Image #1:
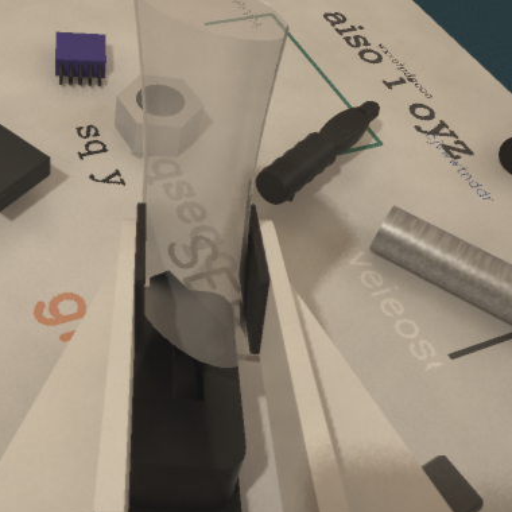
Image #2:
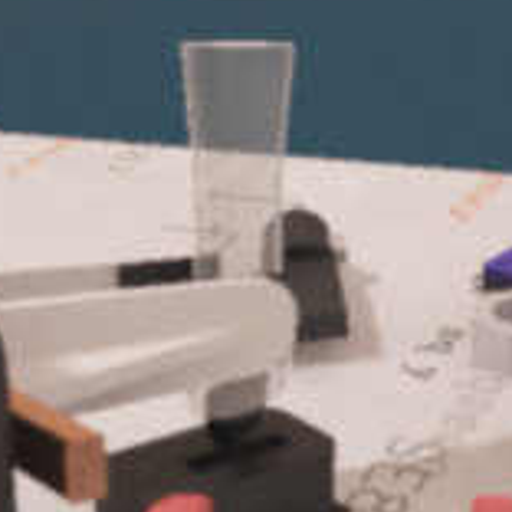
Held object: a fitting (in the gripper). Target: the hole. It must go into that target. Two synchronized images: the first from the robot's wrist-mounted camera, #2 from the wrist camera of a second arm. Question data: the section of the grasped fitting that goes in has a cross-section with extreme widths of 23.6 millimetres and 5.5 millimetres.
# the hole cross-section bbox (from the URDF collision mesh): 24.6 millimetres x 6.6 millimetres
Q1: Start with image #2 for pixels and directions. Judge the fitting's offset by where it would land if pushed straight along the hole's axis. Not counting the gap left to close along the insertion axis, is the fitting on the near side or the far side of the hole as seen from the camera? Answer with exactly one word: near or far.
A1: far
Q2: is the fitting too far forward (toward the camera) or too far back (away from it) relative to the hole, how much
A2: too far back, 1.8 mm
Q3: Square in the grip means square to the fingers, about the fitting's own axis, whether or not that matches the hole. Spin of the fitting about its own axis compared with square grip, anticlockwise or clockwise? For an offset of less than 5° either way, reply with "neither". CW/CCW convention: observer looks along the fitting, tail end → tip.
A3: anticlockwise
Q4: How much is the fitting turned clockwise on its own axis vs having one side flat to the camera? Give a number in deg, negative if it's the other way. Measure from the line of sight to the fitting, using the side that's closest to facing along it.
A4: 21
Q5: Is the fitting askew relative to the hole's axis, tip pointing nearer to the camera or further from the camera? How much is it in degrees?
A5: 7° nearer
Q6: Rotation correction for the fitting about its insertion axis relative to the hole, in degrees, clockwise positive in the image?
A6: +32
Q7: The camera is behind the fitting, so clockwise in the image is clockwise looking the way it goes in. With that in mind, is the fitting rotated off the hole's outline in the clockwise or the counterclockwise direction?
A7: It's rotated off in the counterclockwise direction.
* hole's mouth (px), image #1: (188, 355)
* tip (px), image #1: (184, 343)
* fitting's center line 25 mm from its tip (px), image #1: (189, 259)
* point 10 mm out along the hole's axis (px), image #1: (195, 327)
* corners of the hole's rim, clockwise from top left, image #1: (174, 316), (200, 318), (204, 399), (175, 396)
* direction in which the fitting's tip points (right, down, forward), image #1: [-0.01, 0.81, 0.58]
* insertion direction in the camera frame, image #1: [-0.10, 0.76, 0.64]
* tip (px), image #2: (237, 435)
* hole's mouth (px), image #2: (236, 450)
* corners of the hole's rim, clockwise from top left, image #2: (181, 460), (271, 431), (289, 441), (199, 472)
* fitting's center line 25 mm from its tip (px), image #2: (238, 324)
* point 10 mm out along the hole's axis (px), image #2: (236, 409)
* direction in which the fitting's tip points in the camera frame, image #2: [-0.04, 0.93, 0.37]
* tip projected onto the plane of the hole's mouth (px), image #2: (237, 447)
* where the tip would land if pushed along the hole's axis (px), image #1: (183, 351)
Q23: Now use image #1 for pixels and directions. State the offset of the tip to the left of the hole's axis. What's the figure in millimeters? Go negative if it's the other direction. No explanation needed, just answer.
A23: 1.6
